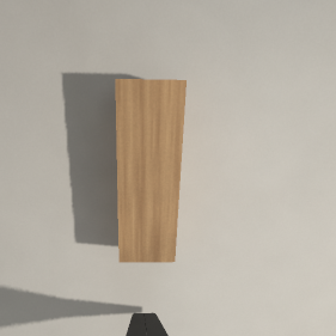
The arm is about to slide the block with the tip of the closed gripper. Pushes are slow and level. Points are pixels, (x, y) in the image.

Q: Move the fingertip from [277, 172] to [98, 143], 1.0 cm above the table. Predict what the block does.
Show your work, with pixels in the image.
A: In the image, it goes mostly left.
The center of mass is at [147, 178].
The push's line passes above the center of mass.
Pushing left, above the center of mass, turns it counterclockwise.
Answer: It slides, and turns counterclockwise by about 55° (seen from above).
